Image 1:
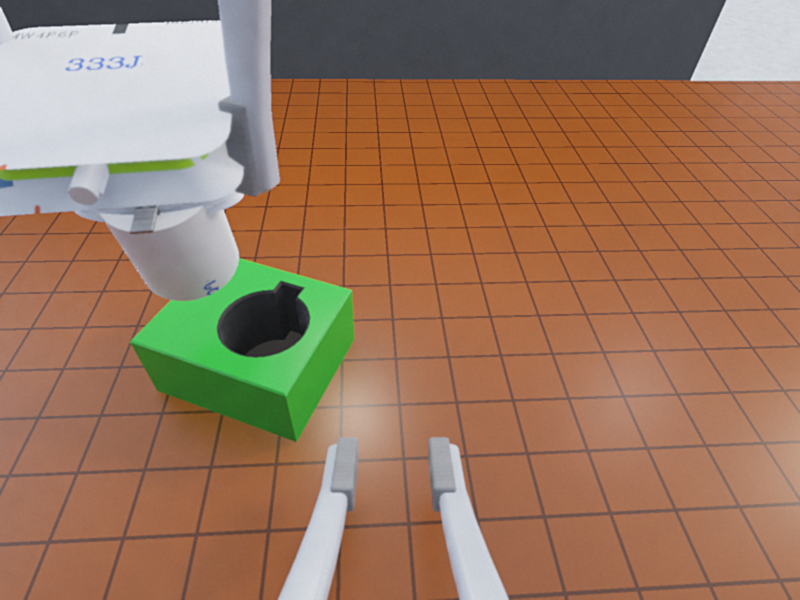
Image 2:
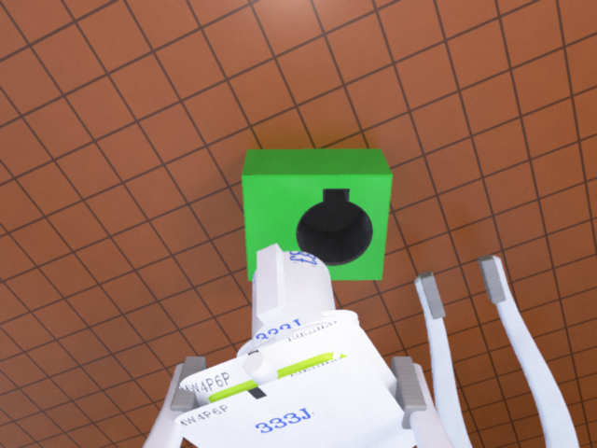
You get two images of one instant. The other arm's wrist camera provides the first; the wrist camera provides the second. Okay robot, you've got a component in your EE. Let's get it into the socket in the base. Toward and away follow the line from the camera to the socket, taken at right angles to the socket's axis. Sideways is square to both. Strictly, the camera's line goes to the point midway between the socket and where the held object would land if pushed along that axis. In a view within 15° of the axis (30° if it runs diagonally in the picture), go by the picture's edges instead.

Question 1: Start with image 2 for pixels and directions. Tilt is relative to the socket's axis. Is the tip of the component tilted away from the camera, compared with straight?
No
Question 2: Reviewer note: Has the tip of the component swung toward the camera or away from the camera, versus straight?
The tip has swung 9° toward the camera.
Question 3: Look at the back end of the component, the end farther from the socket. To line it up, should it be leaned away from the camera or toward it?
Toward it
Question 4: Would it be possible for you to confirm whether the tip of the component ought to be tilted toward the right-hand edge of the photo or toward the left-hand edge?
It ought to be tilted toward the right-hand edge.
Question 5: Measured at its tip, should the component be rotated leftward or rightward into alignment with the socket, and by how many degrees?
Rightward, 2°
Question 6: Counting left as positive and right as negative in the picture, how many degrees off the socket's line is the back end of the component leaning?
-2°
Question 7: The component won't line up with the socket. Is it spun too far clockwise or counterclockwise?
It's spun 28° too far counterclockwise.
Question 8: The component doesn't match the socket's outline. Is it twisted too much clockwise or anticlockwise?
anticlockwise
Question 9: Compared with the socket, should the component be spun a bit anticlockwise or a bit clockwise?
clockwise
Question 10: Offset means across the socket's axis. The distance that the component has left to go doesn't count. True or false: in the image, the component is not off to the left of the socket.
False
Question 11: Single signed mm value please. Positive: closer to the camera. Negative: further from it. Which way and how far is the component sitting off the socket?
-3.8
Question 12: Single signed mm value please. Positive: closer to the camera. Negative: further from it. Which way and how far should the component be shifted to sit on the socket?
3.8
